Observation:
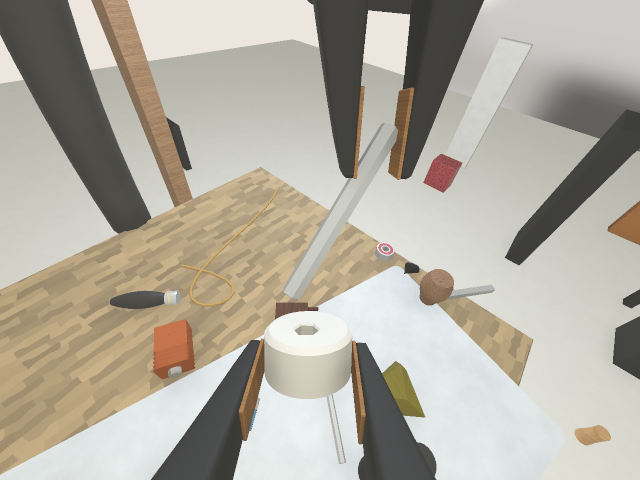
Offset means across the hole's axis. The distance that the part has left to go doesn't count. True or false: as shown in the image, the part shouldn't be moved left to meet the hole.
True
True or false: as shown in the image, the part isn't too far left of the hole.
False
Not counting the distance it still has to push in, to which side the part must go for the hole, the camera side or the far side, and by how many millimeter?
To the camera side, 9.5 mm.
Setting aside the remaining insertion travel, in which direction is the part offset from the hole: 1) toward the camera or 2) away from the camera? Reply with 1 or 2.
2
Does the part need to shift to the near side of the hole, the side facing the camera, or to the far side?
near
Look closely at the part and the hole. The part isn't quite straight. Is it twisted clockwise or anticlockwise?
clockwise
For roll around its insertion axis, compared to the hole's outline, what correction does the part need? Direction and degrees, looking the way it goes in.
Counterclockwise 18°
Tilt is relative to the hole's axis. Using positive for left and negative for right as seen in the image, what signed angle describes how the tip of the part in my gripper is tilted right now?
30°
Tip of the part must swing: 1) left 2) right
2
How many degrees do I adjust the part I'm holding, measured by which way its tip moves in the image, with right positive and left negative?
30°
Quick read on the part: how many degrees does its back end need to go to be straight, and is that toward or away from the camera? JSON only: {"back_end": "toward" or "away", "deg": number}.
{"back_end": "away", "deg": 3}
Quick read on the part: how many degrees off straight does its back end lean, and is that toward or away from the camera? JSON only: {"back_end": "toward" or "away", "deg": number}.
{"back_end": "toward", "deg": 3}
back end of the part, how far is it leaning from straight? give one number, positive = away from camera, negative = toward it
-3°
